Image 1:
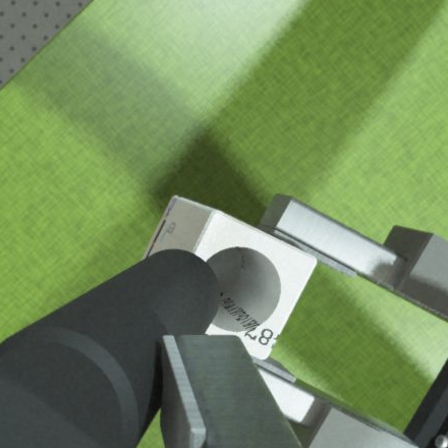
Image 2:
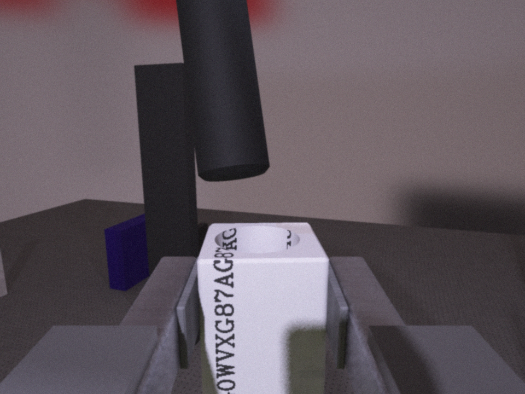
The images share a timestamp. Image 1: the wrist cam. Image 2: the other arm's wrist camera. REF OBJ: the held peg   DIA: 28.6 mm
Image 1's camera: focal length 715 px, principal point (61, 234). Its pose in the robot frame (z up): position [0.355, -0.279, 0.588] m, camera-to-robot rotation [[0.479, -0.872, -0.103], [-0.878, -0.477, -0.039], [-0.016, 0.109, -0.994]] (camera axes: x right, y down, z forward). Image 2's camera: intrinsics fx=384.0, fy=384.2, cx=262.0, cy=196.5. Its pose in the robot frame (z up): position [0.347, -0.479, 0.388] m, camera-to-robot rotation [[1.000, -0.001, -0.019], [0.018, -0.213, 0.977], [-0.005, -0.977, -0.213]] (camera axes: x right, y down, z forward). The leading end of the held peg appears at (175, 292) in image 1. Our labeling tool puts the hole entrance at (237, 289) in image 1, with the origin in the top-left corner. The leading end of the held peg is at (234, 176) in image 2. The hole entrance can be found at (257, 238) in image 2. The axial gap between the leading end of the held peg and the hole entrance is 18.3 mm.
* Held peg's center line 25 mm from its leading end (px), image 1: (160, 307)
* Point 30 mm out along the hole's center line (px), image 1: (260, 307)
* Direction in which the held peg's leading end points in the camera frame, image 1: [0.32, -0.09, 0.94]
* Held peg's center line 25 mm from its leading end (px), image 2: (226, 114)
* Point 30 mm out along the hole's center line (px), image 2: (256, 151)
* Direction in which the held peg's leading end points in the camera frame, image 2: [0.14, 0.99, -0.07]
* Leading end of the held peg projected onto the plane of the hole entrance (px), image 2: (235, 220)
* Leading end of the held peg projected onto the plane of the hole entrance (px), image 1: (167, 282)
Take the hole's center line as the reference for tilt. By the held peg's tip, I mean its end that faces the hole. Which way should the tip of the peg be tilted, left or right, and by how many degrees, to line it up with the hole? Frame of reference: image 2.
Left, 7 degrees
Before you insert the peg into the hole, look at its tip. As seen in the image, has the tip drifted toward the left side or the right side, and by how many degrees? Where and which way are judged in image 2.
The right side, 7 degrees
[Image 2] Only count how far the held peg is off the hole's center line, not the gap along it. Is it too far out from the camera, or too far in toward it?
Too far out from the camera, 23 mm.
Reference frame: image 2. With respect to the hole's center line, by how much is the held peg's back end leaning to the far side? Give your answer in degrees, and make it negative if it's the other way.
17
